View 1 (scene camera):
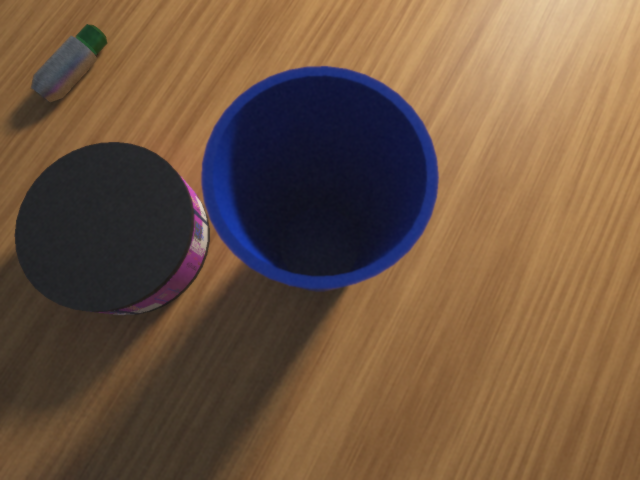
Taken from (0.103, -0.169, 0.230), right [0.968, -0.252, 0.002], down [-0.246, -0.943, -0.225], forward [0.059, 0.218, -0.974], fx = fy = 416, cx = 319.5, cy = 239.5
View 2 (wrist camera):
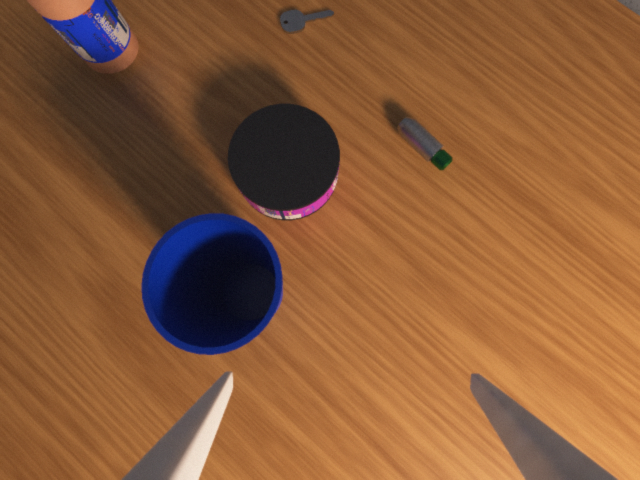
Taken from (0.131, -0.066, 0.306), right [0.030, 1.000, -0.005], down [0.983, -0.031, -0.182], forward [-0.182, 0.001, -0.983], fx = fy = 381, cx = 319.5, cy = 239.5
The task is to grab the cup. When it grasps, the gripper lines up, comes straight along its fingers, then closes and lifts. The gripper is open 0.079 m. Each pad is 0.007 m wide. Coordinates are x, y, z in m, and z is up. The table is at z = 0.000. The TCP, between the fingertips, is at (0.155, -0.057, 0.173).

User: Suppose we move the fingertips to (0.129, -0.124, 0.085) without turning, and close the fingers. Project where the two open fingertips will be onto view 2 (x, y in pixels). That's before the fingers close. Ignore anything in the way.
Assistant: (152, 308) and (289, 309)

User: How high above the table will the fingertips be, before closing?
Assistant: 0.085 m

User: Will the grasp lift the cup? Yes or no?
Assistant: Yes
